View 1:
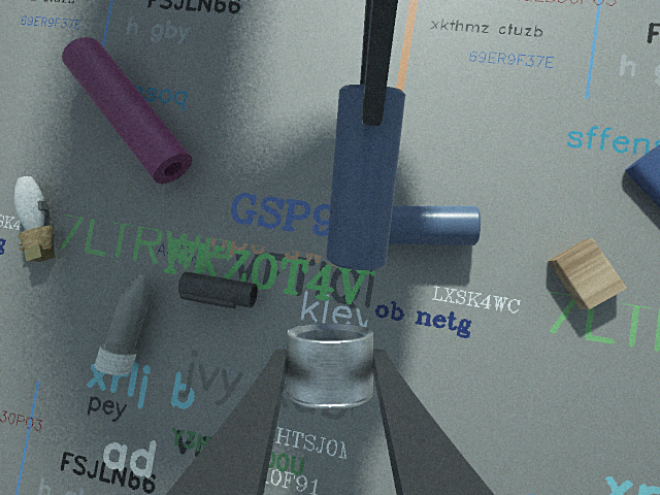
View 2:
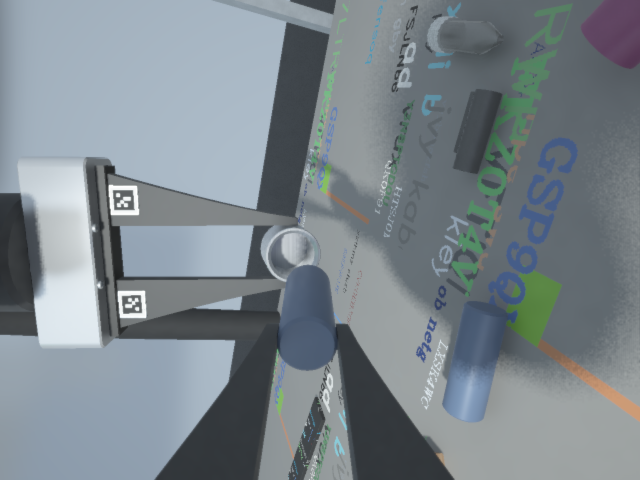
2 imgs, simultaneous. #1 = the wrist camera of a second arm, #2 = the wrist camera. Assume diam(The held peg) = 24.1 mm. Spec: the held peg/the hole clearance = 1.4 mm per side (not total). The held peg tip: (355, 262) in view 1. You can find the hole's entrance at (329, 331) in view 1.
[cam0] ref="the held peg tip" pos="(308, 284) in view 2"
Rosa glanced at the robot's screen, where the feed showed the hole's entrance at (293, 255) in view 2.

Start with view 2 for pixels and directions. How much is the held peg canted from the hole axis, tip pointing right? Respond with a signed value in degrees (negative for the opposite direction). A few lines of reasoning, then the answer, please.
Tip at (308, 284)
50 mm back along its center line: (307, 327)
If it were straight, that would be at (334, 317)
The difference has a component of 25.8 px left
At about 2.26 px/mm, that's 25.8 / 2.26 = 11.4 mm
Its rear end leans asin(11.4 / 50) = 13° that way, so its tip points right
Answer: 13

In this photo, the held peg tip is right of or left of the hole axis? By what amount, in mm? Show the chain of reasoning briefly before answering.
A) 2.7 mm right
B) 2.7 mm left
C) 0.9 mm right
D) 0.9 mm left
Tip at (308, 284), hole at (293, 255)
Gap along the axis ≈ 27.3 mm
Pushed straight in, it lands at (298, 272)
Its miss has a component of 4.3 px right
Scale that way ≈ 1.62 px/mm
Offset = 4.3 / 1.62 = 2.7 mm
Answer: A

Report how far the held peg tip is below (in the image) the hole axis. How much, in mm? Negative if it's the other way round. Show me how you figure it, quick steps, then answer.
Tip at (308, 284), hole at (293, 255)
Gap along the axis ≈ 27.3 mm
Pushed straight in, it lands at (298, 272)
Its miss has a component of 16.7 px down in the image
Scale that way ≈ 1.6 px/mm
Offset = 16.7 / 1.6 = 10.4 mm
Answer: 10.4

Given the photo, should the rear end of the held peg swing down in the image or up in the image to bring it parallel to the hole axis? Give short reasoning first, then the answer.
Tip at (308, 284)
50 mm back along its center line: (307, 327)
If it were straight, that would be at (334, 317)
The difference has a component of 8.3 px down in the image
At about 2.2 px/mm, that's 8.3 / 2.2 = 3.8 mm
Its rear end leans asin(3.8 / 50) = 4° that way, so its tip points up in the image
Answer: Up

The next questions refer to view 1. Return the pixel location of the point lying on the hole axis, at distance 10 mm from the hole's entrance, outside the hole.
(329, 306)

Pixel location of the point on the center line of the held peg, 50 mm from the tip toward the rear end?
(368, 133)

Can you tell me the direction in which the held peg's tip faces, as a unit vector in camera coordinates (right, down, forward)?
[-0.08, 0.97, 0.25]

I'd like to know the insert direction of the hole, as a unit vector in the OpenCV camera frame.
[0.00, 1.00, 0.02]

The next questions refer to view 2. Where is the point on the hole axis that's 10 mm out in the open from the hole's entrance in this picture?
(296, 259)

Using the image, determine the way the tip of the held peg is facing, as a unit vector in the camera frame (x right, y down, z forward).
[-0.02, -0.26, 0.97]

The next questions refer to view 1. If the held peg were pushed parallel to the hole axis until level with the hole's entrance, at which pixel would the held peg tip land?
(355, 329)

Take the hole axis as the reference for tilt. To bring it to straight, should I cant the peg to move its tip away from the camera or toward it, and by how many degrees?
Tip toward the camera, 13°

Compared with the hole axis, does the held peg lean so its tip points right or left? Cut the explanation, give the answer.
Left

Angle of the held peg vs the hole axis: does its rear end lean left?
No
